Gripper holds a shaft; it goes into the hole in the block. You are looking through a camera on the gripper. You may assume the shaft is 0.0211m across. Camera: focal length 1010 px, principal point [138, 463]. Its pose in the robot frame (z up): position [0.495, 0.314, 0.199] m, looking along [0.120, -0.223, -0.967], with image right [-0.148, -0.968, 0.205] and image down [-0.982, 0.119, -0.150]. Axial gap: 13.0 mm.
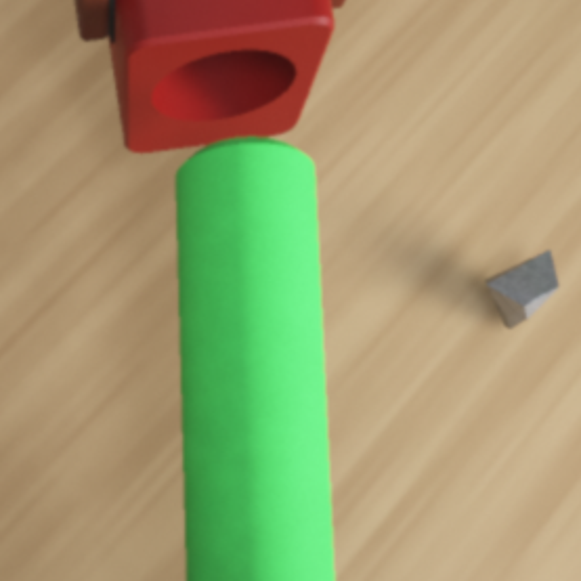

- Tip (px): [243, 162]
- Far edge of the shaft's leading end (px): [246, 185]
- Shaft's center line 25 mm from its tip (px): [249, 321]
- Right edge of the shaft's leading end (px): [300, 157]
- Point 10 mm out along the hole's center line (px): [233, 149]
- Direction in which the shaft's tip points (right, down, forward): [-0.02, -0.99, 0.14]
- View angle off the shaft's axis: 66°
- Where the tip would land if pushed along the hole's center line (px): [230, 81]
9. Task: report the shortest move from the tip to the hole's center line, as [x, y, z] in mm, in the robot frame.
[0.0, 0.6, -1.8]
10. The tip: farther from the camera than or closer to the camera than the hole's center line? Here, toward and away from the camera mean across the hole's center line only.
Closer
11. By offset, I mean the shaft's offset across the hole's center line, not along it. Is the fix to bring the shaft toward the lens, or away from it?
Away from the lens, 1.5 mm.
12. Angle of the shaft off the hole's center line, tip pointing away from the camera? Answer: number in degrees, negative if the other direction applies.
4
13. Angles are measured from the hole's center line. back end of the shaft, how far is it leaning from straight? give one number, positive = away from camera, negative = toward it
-4°
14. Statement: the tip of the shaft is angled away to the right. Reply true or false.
true
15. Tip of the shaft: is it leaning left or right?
Right.
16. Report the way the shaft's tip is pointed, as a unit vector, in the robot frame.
[0.99, -0.13, 0.01]
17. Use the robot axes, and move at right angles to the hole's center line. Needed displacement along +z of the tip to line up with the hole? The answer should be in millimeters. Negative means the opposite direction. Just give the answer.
-1.8
